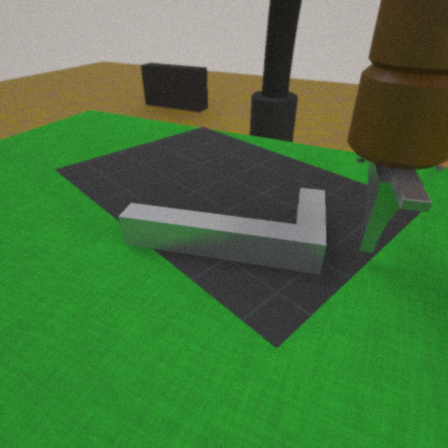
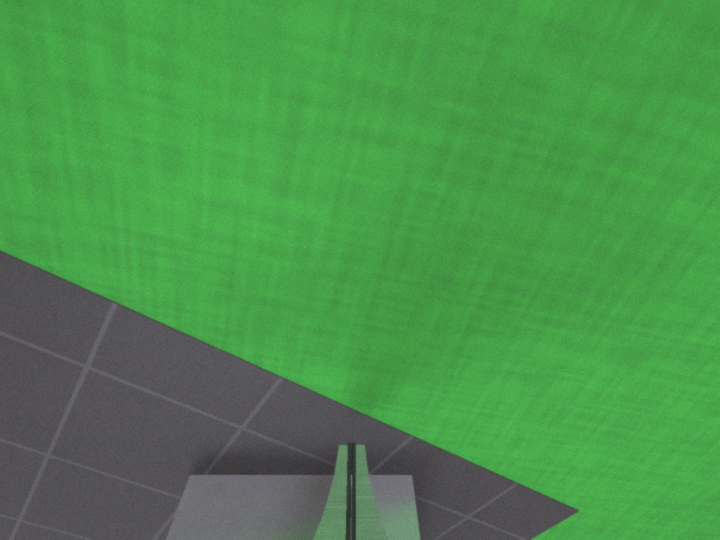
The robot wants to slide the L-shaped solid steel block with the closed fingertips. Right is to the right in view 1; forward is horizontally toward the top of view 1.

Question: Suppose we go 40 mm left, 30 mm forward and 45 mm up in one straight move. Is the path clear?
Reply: Yes.
